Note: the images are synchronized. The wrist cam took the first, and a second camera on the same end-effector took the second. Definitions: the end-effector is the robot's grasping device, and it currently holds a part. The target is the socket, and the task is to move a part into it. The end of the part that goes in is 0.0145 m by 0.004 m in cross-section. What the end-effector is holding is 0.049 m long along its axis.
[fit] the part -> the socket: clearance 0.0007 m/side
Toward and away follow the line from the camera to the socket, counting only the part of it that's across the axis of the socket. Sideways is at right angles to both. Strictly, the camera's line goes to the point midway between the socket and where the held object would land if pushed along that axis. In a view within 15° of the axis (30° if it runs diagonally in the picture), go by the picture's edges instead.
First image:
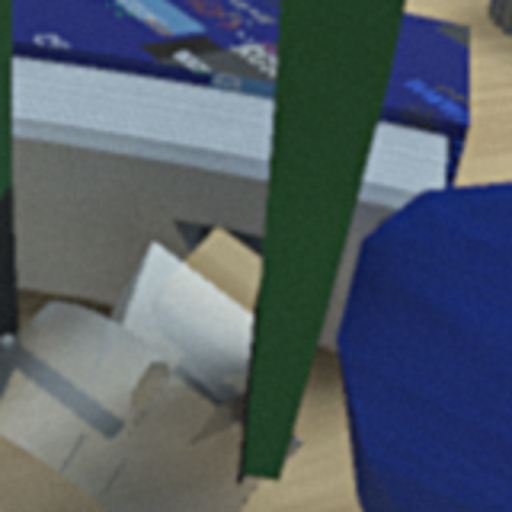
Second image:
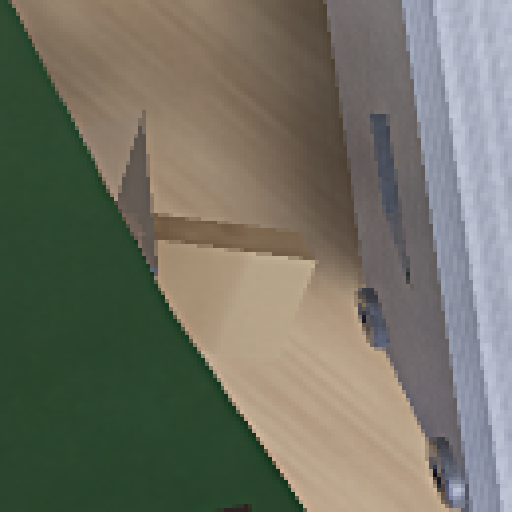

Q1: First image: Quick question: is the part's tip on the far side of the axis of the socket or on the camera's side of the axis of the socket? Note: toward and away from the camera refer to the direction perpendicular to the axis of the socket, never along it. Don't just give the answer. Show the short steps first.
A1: The first image: leading end at (257, 270), socket at (230, 246)
The second image: leading end at (293, 288), socket at (388, 183)
Let g be the gap along the axis, d the offset away from the first image's camera, and s the offset to the right in the first image
s ≈ 4.3 mm
In the first image it looks 1.8 mm out along the axis: 0.53 g + 0.85 d - 0.02 s = 1.8
In the second image it looks 10.3 mm out along the axis: 0.98 g + 0.15 d + 0.15 s = 10.3
Solving: g = 10.5 mm, d = -4.3 mm
Answer: Camera's side

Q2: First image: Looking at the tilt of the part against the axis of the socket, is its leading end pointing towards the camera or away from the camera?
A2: Towards

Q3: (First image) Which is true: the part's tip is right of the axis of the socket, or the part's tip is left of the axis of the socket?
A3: Right

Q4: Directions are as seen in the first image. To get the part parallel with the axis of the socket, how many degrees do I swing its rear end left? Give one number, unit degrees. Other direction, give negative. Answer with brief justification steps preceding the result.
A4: Leading end at (257, 270)
30 mm back along its center line: (142, 403)
If it were straight, that would be at (218, 412)
The difference has a component of 75.3 px left
At about 9.04 px/mm, that's 75.3 / 9.04 = 8.3 mm
Its rear end leans asin(8.3 / 30) = 16° that way, so its leading end points right
Answer: -16

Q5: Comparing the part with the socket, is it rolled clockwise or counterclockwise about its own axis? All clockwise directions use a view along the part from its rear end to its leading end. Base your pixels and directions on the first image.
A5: Clockwise

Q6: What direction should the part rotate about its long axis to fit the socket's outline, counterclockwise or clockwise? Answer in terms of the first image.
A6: Counterclockwise
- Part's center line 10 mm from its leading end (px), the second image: (178, 273)
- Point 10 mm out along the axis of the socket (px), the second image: (278, 205)
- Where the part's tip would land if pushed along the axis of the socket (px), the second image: (412, 264)
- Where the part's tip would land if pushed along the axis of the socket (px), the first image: (269, 229)

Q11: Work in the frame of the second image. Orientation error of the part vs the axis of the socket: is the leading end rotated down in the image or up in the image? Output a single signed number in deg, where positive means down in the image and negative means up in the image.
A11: 15

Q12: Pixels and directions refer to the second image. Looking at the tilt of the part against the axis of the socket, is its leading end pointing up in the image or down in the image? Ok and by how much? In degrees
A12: Down, 15 degrees
